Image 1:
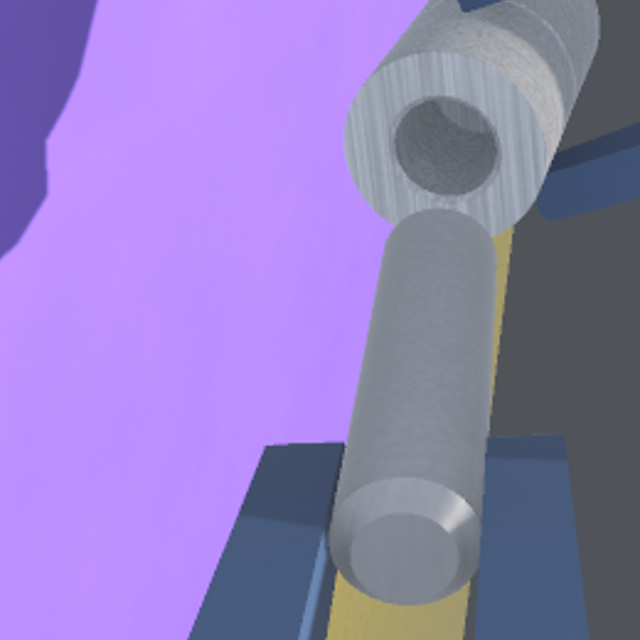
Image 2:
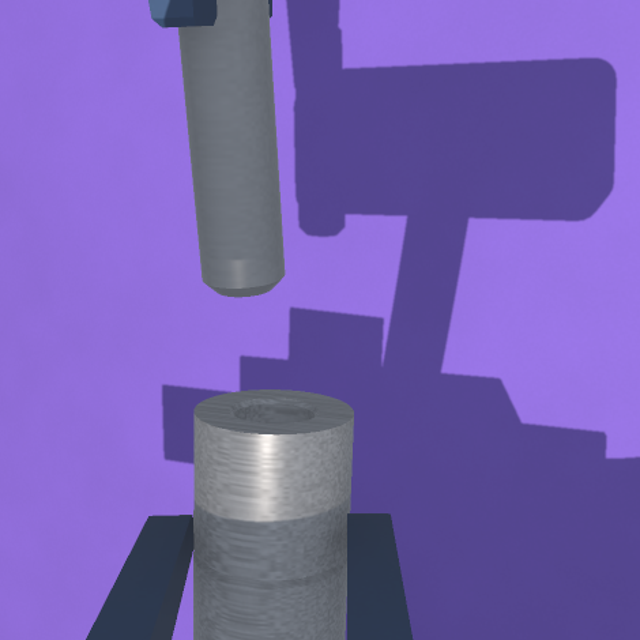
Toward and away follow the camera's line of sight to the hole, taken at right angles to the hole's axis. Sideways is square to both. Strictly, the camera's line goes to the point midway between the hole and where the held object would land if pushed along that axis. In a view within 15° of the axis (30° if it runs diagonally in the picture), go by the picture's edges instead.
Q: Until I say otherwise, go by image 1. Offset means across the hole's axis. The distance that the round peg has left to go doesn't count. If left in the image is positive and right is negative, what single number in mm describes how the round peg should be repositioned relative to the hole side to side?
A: +5.4 mm

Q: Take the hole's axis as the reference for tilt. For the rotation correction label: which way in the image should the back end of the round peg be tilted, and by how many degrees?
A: Left, 9°

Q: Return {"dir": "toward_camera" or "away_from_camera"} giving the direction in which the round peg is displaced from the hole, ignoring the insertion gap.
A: {"dir": "away_from_camera"}
